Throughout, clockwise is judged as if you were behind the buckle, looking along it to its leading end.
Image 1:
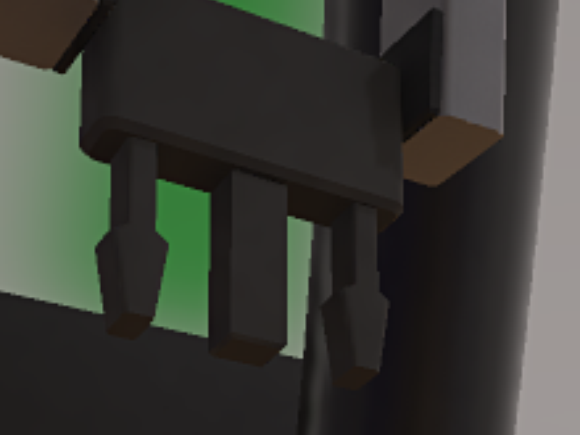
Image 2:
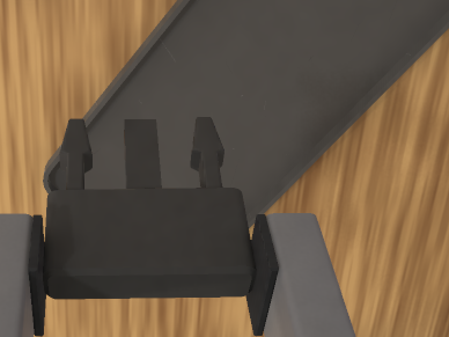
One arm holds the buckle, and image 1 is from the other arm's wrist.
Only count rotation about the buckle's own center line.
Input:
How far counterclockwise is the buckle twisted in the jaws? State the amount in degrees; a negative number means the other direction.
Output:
1
